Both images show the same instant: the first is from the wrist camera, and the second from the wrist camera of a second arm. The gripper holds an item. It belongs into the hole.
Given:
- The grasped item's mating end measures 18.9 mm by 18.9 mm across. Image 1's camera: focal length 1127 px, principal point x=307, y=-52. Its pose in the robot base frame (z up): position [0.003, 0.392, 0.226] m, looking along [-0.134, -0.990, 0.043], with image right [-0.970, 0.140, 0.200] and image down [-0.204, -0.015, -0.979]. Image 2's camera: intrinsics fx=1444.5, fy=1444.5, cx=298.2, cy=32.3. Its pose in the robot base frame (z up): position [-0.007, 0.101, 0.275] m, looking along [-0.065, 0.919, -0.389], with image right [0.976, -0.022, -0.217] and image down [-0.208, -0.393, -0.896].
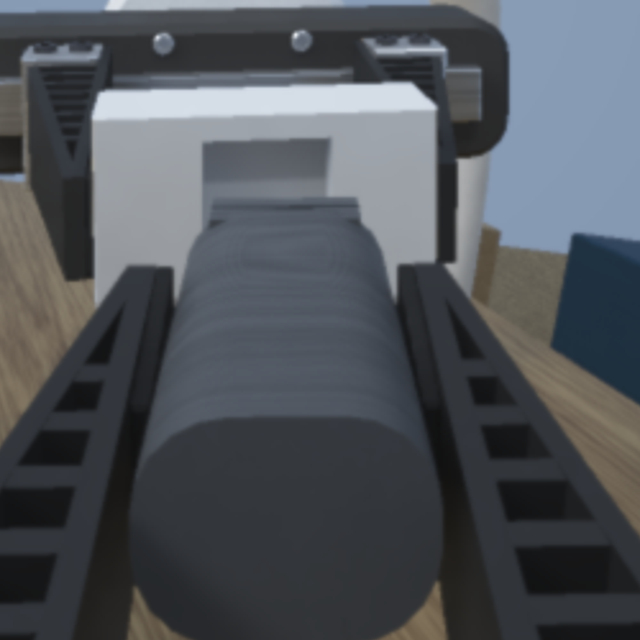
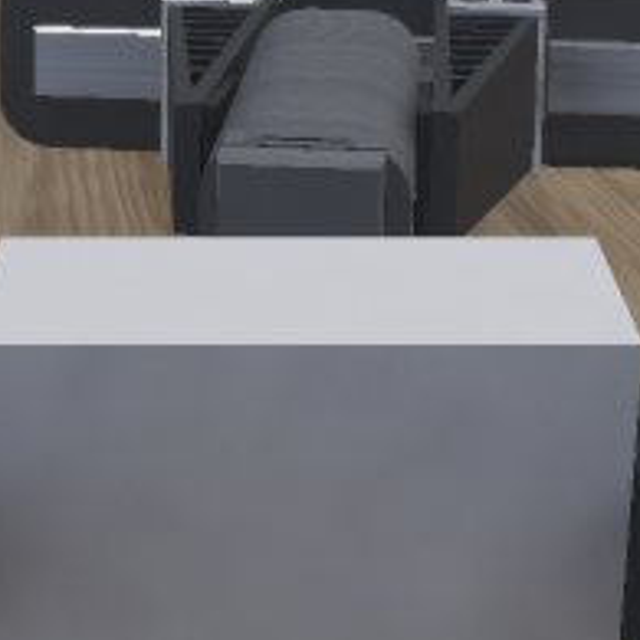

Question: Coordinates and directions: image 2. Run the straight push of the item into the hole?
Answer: No. Swing the item's back end 6 degrees left, pivoting on its tip. Then push it straight in.
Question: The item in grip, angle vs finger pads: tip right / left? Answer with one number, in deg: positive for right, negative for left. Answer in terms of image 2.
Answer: 0
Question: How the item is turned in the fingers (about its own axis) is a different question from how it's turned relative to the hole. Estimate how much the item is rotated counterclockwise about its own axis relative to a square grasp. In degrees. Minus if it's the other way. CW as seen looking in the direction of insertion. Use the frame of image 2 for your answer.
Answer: 0
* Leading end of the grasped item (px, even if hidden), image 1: x=285, y=265
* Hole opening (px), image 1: x=267, y=203
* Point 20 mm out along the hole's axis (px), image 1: x=279, y=247
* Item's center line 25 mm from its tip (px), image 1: x=285, y=347
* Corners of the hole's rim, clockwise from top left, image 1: x=201, y=141, x=331, y=137, x=331, y=263, x=203, y=269
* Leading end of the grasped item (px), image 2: x=299, y=240
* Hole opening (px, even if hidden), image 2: x=299, y=375
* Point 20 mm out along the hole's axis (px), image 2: x=299, y=278
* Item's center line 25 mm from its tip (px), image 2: x=318, y=156
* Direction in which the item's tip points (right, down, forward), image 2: [-0.10, 0.30, -0.95]
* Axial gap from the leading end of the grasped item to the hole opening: 28.3 mm
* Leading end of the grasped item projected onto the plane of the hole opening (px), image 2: x=299, y=370
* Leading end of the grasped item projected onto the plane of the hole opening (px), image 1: x=267, y=199
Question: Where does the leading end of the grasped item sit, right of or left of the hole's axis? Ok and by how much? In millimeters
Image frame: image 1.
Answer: 0.1 mm right
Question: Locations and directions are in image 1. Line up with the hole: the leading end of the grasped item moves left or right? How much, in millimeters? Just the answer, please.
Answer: 0.1 mm left
